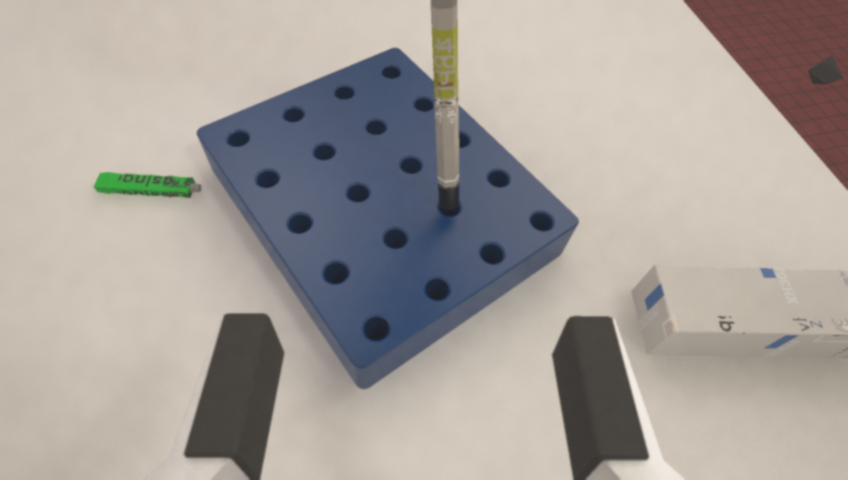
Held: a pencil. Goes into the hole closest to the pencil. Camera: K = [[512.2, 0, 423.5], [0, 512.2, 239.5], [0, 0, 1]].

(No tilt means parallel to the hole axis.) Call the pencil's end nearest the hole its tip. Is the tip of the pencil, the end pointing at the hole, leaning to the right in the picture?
Yes
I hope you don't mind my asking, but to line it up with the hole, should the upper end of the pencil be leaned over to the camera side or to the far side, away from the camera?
Camera side
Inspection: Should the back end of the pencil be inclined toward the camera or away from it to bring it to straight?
The back end should be inclined 14.2° toward the camera.
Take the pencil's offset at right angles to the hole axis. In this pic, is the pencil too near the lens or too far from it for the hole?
Too near
